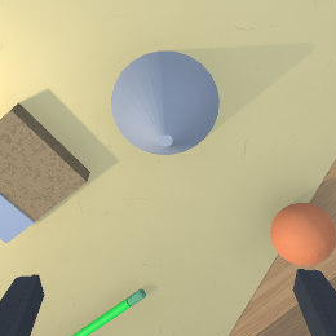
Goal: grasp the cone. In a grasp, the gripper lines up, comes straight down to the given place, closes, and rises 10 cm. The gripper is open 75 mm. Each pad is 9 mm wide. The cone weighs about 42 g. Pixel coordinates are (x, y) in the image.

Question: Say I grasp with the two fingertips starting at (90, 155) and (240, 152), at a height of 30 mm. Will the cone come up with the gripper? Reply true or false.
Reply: false
